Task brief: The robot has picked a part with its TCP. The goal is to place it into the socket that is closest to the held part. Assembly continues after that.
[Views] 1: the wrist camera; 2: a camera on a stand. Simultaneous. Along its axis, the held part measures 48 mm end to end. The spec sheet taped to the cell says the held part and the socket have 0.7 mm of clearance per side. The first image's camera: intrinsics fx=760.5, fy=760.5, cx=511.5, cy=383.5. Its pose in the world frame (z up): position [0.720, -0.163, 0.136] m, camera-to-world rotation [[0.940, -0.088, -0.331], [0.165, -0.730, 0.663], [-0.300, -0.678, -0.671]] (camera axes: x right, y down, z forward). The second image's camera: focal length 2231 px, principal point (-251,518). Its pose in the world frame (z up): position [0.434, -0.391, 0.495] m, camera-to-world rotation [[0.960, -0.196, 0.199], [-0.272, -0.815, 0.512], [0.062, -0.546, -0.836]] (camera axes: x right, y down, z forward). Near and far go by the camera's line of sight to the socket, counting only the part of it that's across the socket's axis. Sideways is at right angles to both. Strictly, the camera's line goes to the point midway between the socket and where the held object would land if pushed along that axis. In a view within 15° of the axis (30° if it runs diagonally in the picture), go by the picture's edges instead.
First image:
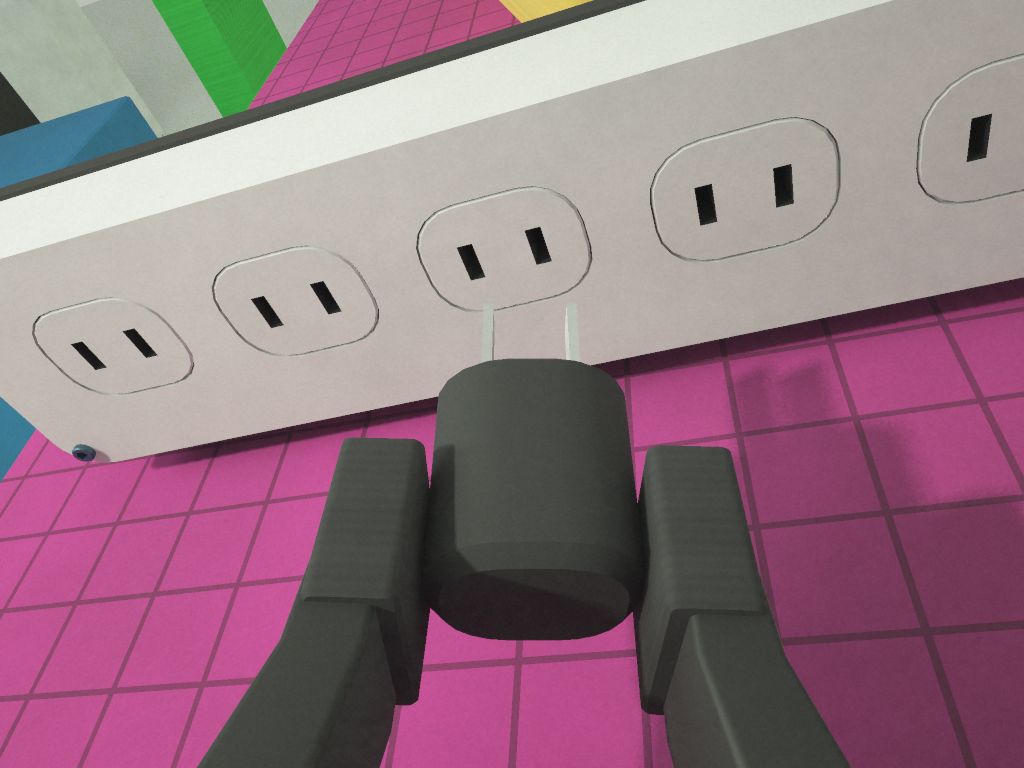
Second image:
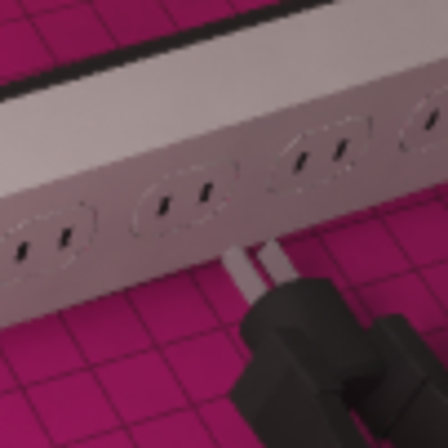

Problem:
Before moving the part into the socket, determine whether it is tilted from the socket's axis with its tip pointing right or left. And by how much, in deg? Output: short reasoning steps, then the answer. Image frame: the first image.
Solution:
Tip at (529,316)
30 mm back along its center line: (531,476)
If it were straight, that would be at (527,466)
The difference has a component of 5.3 px right
At about 7.67 px/mm, that's 5.3 / 7.67 = 0.7 mm
Its rear end leans asin(0.7 / 30) = 1° that way, so its tip points left
Answer: 1° left
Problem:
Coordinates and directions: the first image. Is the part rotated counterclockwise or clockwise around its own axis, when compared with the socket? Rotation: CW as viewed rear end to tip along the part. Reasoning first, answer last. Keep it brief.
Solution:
Across its tip, its midline runs from (484,316) to (575,316)
Matched to the socket, that would run from (487,325) to (573,306)
So it's rolled about 17° clockwise
Answer: Clockwise
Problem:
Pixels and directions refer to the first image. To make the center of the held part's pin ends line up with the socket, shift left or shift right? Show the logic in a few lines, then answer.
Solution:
Tip at (529,316), socket at (504,254)
Gap along the axis ≈ 21.4 mm
Pushed straight in, it lands at (531,238)
Its miss has a component of 26.0 px right
Scale that way ≈ 5.6 px/mm
Offset = 26.0 / 5.6 = 4.6 mm
Answer: Left
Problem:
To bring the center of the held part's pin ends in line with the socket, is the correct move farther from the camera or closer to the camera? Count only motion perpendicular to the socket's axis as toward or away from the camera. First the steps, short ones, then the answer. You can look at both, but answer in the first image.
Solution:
The first image: tip at (529,316), socket at (504,254)
The second image: tip at (247,247), socket at (185,199)
Let g be the gap along the axis, d the offset away from the first image's camera, and s the offset to the right in the first image
s ≈ 4.6 mm
In the first image it looks 9.3 mm out along the axis: 0.58 g + 0.81 d - 0.02 s = 9.3
In the second image it looks 19.3 mm out along the axis: 0.87 g + 0.3 d + 0.39 s = 19.3
Solving: g = 21.4 mm, d = -3.7 mm
Answer: Farther
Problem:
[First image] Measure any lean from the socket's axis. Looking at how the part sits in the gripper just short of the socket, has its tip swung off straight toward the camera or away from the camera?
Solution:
Its tip has swung 4° toward the camera.
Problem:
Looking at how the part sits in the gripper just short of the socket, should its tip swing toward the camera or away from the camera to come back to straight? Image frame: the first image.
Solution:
Its tip should swing 4° away from the camera.
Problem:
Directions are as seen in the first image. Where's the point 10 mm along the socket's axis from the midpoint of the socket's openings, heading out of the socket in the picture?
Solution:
(502,288)
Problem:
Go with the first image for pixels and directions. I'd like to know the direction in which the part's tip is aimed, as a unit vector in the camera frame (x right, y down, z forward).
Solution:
[0.01, -0.76, 0.65]
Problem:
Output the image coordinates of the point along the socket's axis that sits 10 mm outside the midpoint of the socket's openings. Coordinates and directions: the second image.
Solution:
(204,227)
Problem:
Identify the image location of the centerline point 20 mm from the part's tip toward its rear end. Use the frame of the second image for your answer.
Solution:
(286,309)
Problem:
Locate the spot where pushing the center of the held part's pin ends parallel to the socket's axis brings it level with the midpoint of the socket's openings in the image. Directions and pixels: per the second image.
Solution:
(205,188)
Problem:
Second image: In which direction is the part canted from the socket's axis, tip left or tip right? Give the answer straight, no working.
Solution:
Right
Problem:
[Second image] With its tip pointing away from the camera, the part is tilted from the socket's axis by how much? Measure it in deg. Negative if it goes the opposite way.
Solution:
-4
